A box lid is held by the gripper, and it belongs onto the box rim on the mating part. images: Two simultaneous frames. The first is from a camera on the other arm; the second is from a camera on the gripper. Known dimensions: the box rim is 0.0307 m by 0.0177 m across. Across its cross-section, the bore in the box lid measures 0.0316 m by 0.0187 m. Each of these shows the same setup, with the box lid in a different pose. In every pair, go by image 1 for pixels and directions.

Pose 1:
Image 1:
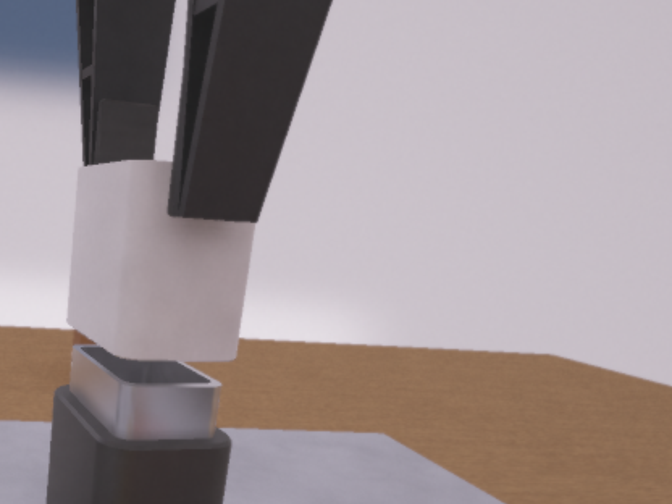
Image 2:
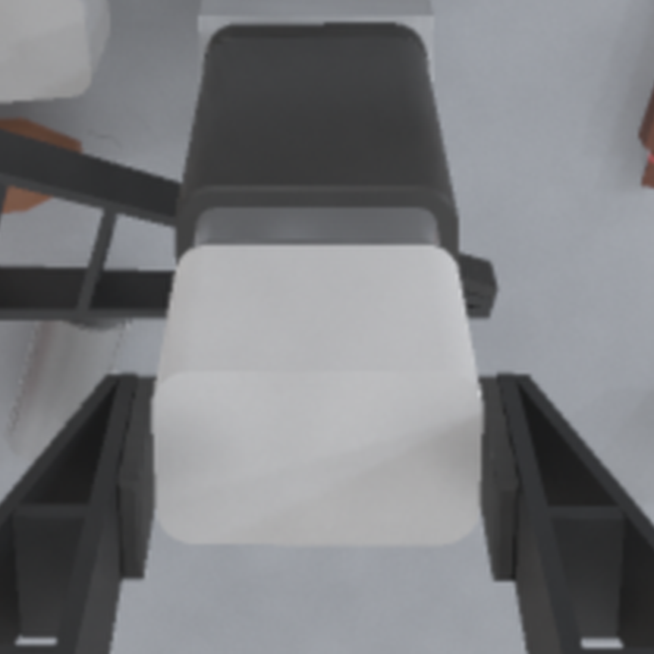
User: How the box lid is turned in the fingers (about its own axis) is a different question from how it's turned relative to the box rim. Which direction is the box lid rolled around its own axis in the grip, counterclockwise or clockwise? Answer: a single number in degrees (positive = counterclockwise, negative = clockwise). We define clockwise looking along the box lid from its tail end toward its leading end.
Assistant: 0
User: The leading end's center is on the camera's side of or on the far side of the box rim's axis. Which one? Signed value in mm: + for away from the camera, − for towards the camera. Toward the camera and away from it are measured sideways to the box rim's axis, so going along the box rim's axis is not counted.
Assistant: 0.0
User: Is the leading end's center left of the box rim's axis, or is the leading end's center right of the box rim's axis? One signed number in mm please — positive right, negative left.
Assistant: 0.0
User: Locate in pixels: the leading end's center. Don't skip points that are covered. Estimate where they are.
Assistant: x=143, y=339
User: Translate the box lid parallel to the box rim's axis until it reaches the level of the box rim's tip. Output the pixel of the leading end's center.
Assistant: x=140, y=363

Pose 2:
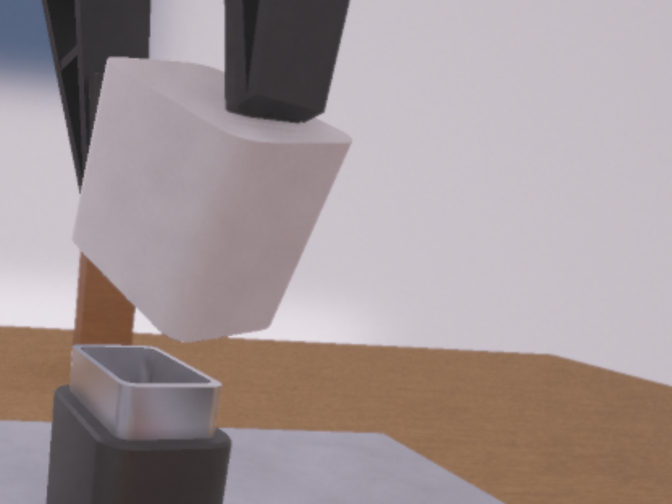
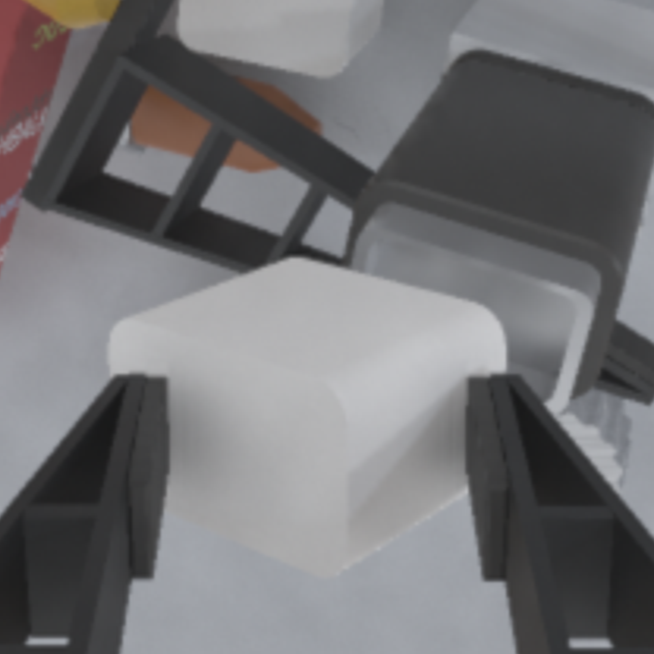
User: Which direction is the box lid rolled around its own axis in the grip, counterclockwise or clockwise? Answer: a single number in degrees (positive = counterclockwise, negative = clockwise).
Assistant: 0
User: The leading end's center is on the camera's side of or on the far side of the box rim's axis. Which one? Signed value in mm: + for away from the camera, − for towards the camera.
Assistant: -5.6
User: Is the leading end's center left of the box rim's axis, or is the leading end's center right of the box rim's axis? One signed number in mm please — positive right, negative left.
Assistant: +2.6
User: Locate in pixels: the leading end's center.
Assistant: x=165, y=278
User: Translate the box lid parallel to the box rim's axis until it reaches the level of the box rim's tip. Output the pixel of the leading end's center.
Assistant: x=155, y=372

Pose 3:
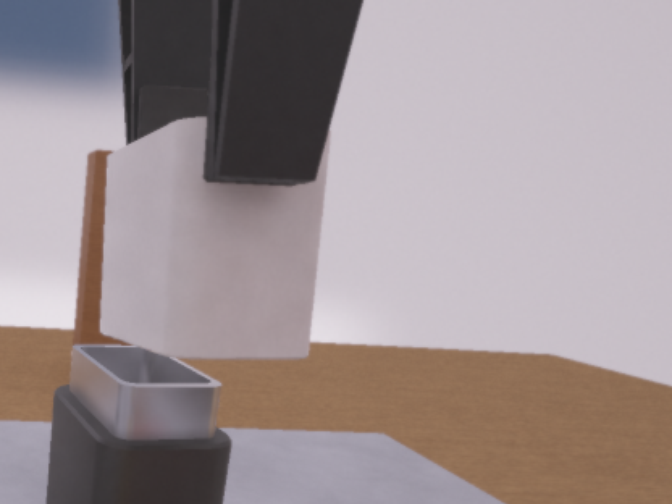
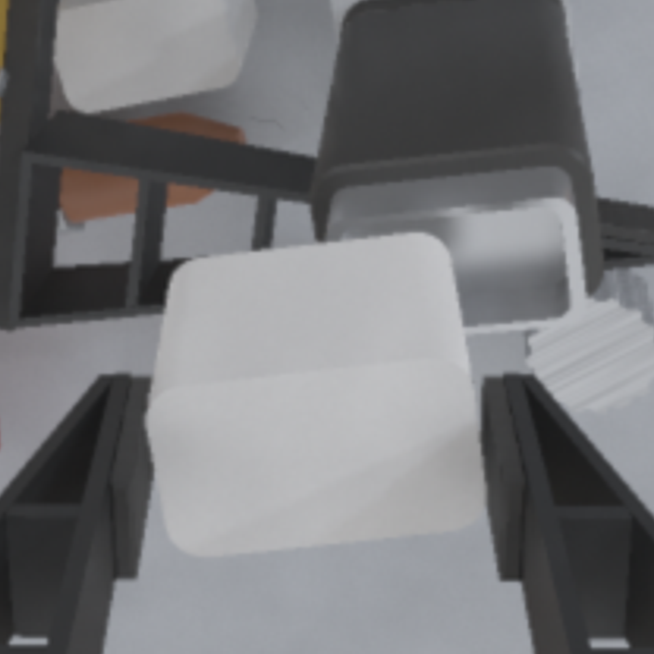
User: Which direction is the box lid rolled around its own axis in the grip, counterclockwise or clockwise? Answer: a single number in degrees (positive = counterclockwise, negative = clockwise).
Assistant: +7
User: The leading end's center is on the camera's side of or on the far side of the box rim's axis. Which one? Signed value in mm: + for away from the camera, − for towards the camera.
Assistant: -15.1
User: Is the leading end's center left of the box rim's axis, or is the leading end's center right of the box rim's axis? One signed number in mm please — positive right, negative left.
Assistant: +7.9
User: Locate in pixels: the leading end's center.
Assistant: x=192, y=343
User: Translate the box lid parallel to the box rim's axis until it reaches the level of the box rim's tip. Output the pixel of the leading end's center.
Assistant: x=186, y=389
